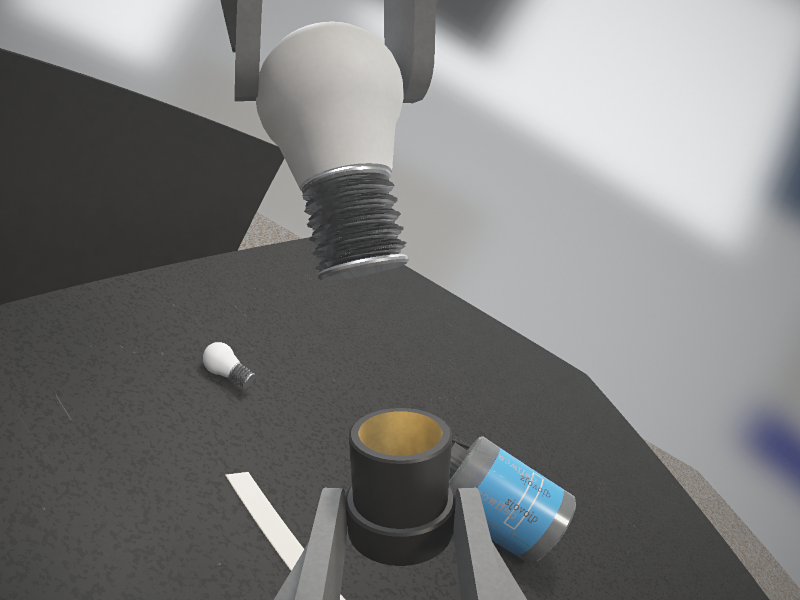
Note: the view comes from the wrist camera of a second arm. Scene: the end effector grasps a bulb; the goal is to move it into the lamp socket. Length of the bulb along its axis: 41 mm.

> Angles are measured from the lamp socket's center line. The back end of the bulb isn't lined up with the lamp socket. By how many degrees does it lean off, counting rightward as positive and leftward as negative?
-11.2°
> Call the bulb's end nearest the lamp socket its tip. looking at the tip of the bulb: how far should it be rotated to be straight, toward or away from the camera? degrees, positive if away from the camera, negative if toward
+16.9°
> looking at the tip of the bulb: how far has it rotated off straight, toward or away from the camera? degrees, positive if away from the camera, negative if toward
-16.9°
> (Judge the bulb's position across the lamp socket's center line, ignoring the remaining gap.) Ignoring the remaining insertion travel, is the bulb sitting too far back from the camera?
No.
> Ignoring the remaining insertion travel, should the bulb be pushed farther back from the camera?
Yes.
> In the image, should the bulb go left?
No
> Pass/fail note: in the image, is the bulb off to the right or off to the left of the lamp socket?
Off to the left
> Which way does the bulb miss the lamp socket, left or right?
left
